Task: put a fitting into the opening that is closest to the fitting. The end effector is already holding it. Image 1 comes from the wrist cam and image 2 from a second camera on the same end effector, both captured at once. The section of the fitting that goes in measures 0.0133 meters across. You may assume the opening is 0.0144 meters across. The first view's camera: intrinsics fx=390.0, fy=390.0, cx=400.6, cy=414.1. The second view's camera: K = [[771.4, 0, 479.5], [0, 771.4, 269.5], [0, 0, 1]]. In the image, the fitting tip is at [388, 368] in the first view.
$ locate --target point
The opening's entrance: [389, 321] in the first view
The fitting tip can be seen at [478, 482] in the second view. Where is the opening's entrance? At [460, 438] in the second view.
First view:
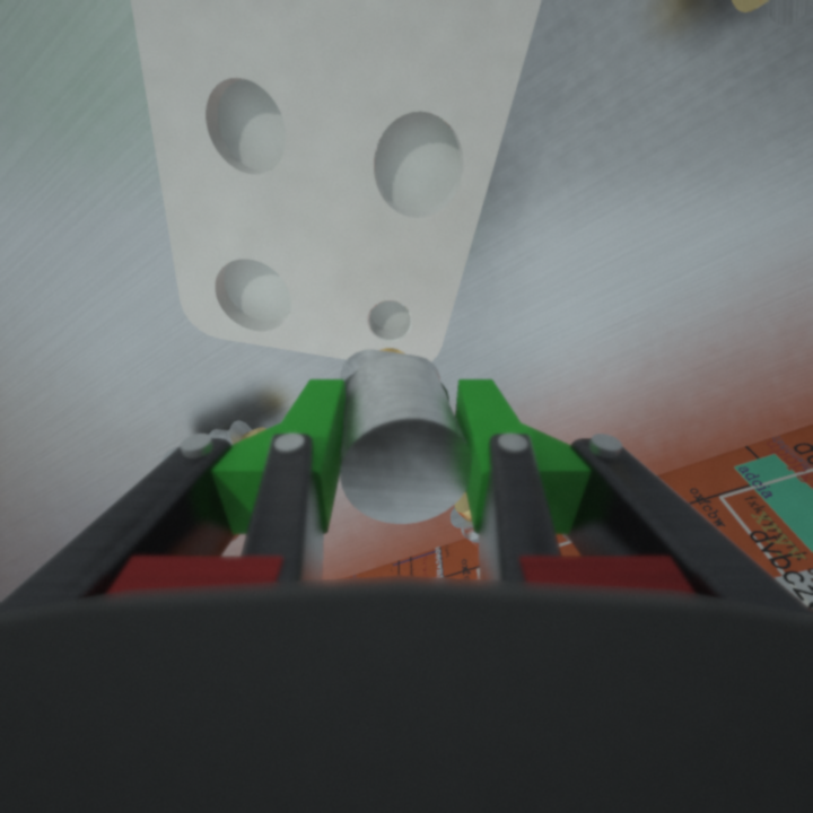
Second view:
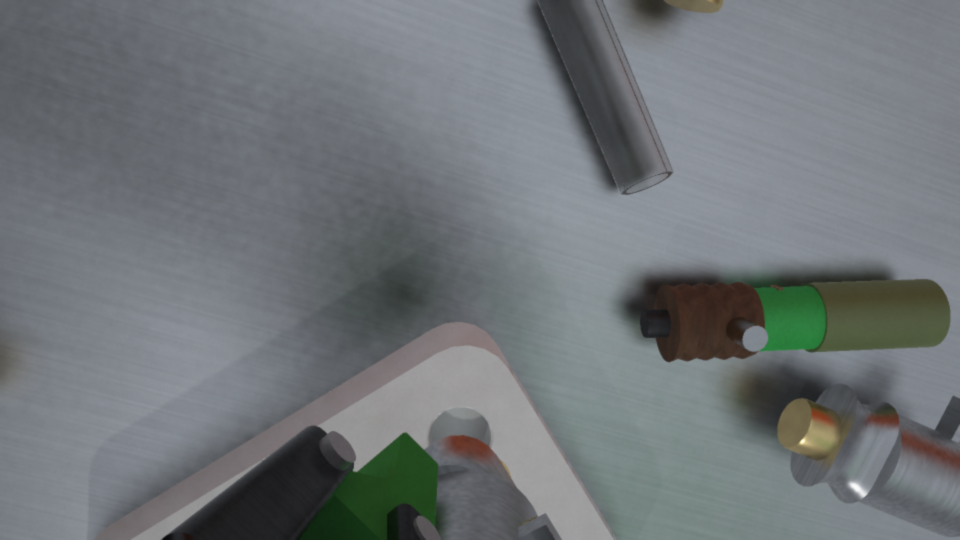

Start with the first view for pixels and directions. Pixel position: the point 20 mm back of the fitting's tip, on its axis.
[394, 400]
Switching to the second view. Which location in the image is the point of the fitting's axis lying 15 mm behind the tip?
[472, 520]
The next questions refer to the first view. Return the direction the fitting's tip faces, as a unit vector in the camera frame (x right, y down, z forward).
[-0.10, -0.50, 0.86]
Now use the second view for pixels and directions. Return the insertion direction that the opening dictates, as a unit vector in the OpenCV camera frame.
[-0.10, -0.16, 0.98]
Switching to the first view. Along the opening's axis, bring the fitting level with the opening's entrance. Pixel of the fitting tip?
[390, 327]
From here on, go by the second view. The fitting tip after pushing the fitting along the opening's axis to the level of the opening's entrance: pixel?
[466, 430]
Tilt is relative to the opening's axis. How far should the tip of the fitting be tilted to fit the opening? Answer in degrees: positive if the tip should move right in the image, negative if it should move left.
-10°
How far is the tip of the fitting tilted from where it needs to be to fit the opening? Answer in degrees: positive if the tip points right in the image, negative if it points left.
+10°
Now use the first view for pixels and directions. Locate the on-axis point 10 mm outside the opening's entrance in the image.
[389, 335]
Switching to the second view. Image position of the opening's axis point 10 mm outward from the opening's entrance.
[463, 455]
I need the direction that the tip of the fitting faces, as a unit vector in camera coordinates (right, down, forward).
[0.07, -0.18, 0.98]
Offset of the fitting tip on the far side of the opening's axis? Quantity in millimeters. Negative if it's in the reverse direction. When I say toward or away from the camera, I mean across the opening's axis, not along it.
-1.4
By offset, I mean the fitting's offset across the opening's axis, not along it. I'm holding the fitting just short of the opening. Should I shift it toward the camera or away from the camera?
I should shift it away from the camera.
